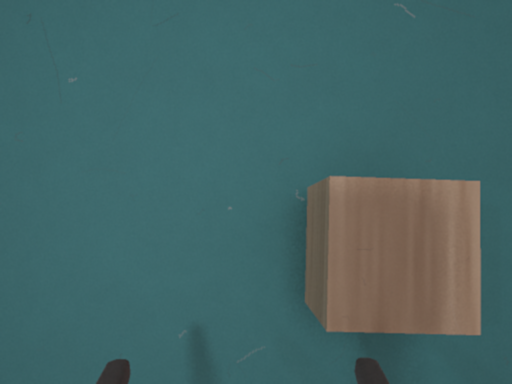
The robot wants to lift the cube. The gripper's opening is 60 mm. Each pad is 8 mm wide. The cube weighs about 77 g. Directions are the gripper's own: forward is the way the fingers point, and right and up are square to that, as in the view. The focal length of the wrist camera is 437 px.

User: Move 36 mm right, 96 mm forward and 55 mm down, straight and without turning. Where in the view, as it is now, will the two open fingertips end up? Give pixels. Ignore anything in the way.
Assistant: (255, 314) and (370, 313)

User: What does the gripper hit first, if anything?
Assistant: The table
